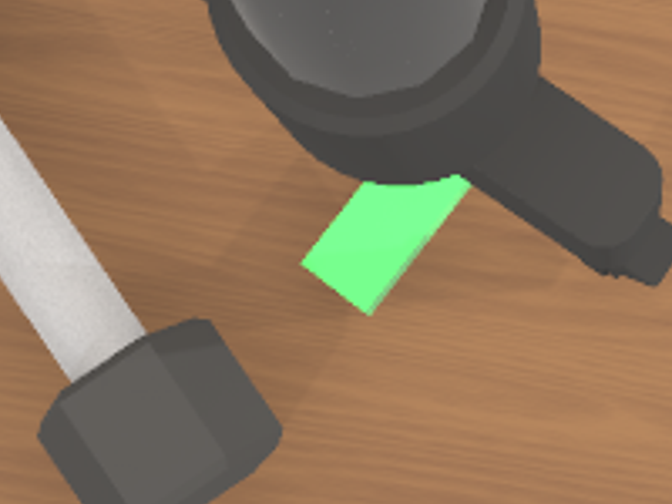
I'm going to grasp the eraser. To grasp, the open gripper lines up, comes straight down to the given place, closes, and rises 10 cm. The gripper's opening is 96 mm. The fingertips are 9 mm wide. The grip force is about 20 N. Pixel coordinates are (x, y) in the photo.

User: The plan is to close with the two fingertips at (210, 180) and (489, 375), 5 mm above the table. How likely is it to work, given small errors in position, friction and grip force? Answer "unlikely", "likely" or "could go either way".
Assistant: likely
